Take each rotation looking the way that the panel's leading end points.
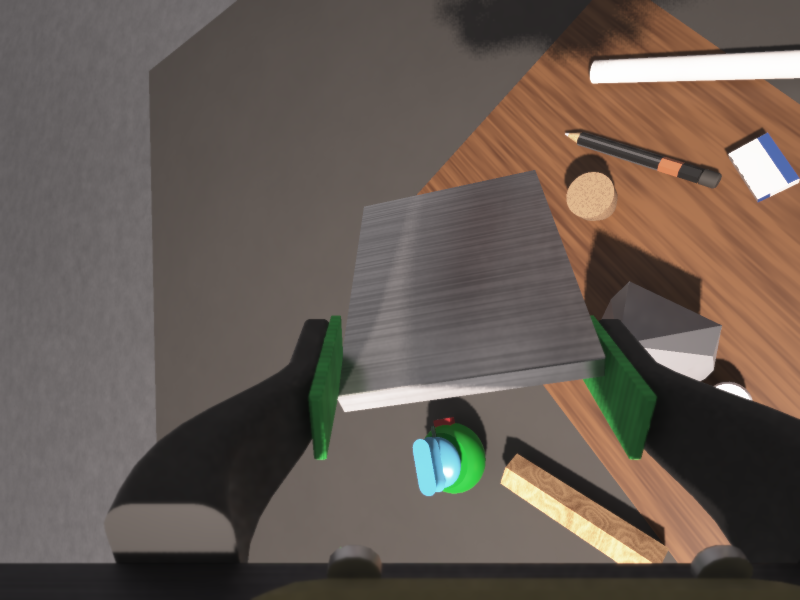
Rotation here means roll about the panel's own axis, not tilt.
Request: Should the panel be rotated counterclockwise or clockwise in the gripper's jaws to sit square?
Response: Clockwise
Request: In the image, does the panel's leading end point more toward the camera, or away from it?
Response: Away
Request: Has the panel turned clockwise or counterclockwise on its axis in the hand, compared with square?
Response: Counterclockwise
